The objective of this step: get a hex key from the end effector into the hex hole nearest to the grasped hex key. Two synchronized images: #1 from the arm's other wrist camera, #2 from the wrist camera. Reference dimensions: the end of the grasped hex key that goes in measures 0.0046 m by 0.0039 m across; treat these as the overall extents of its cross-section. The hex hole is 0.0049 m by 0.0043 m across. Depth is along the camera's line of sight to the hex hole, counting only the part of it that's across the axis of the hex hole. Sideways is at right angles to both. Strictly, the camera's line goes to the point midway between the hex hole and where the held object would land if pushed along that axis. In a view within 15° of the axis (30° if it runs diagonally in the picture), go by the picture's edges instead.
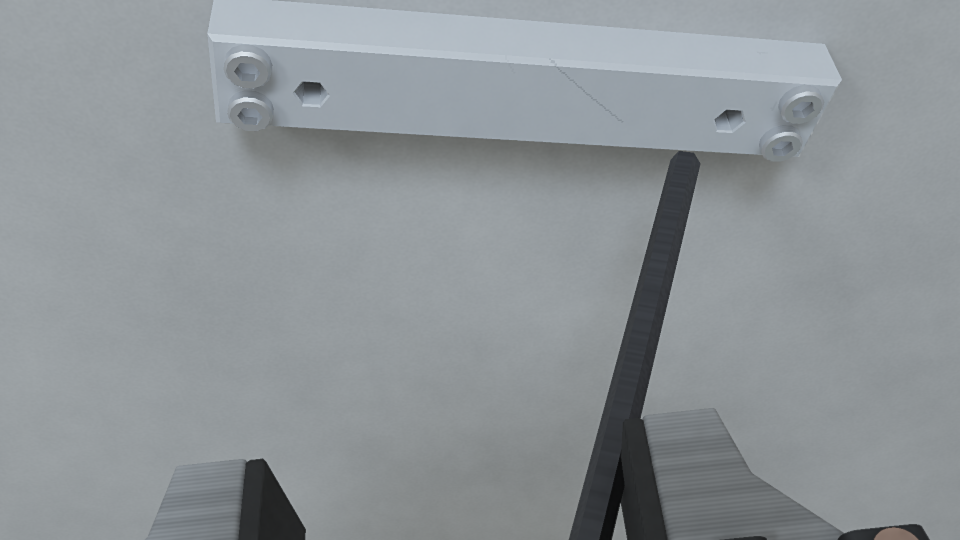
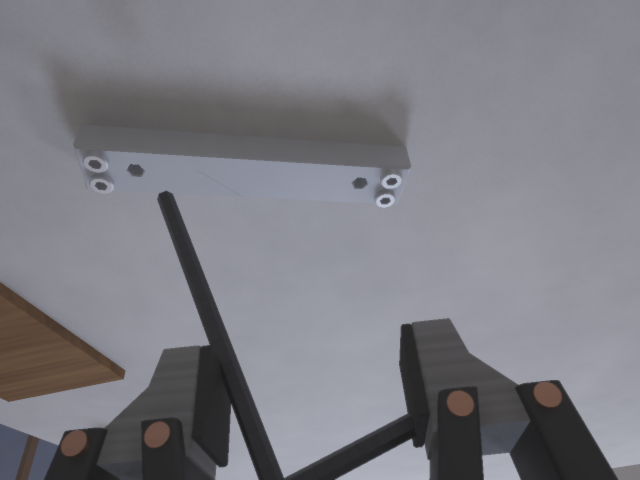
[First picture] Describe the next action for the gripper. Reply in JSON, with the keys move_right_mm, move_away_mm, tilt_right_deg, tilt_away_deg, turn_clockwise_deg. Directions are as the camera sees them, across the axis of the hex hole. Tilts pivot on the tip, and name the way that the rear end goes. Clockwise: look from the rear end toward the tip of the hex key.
{"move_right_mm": 8.1, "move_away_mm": 4.8, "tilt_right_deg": 19, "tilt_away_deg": 11, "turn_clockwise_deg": 14}
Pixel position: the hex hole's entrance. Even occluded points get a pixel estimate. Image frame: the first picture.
[729, 121]
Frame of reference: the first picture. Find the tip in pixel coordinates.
[685, 160]
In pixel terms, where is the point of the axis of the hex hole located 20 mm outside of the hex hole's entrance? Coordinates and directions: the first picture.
[761, 213]
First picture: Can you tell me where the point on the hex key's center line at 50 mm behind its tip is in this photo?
[617, 431]
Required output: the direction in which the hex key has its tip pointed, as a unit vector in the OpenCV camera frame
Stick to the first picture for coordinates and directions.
[0.30, -0.72, 0.63]
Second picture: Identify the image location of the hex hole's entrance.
[135, 170]
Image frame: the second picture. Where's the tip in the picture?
[164, 195]
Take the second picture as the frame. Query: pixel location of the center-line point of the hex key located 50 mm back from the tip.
[221, 345]
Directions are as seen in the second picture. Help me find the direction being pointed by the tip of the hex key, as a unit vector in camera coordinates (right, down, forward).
[-0.43, -0.72, 0.55]
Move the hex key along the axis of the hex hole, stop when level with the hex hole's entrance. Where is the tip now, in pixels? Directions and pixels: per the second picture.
[169, 172]
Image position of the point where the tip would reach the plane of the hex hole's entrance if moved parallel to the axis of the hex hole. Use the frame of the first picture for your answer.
[673, 118]
